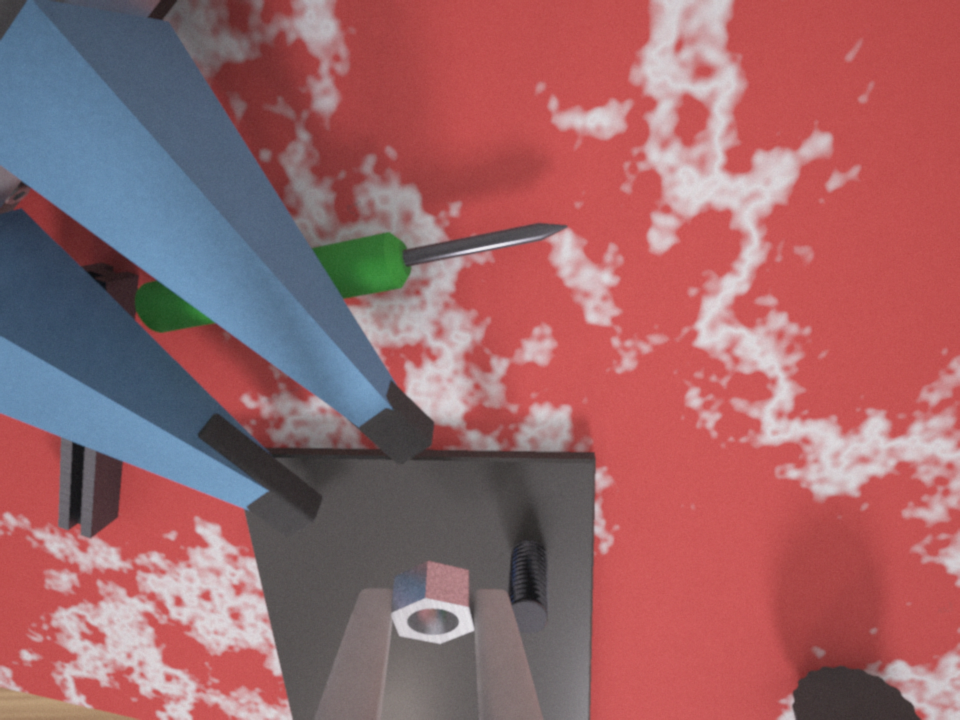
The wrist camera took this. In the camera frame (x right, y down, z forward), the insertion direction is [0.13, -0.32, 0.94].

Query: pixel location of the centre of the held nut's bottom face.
[435, 583]
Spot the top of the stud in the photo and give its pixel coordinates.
[526, 617]
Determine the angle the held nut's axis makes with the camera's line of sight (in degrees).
59
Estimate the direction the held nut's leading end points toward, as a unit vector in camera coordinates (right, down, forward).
[-0.02, -0.58, 0.81]
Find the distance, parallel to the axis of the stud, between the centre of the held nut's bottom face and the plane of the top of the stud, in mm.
2 mm
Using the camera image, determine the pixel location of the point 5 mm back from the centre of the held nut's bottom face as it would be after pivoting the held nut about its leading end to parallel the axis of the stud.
[428, 605]
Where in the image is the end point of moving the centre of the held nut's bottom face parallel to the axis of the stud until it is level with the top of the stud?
[437, 574]
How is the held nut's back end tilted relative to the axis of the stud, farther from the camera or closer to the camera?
farther
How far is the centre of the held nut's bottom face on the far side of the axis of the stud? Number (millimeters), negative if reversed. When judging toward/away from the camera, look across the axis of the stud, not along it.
-6
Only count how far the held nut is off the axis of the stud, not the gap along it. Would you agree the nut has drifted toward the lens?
Yes
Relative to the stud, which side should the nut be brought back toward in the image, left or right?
Right
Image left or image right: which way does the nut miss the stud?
Image left
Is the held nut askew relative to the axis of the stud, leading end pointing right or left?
left
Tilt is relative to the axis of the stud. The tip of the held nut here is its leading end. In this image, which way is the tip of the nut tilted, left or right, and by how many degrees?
Left, 10 degrees
